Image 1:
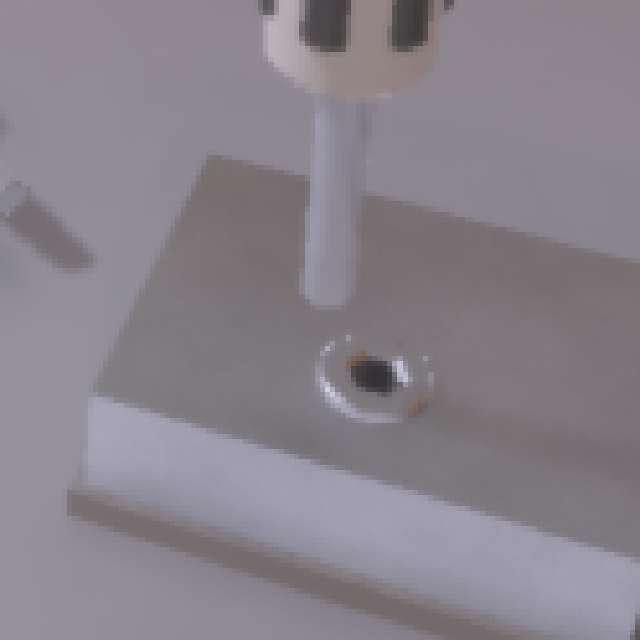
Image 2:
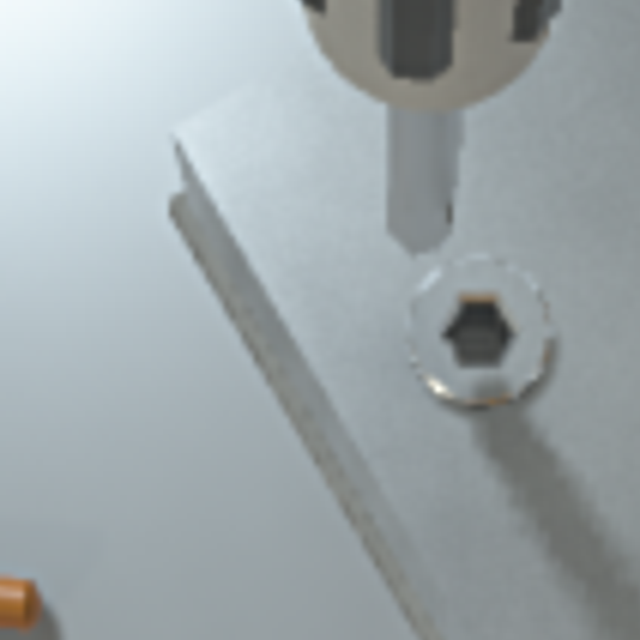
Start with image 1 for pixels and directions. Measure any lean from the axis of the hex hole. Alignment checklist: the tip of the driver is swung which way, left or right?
right
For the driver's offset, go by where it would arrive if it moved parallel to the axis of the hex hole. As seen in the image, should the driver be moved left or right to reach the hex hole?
Right
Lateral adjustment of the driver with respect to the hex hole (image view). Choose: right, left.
Right
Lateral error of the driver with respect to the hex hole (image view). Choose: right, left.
Left
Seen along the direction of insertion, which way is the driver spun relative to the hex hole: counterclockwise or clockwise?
It's spun counterclockwise.
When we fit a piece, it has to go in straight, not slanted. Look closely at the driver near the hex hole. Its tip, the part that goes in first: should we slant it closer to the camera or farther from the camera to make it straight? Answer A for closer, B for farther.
B
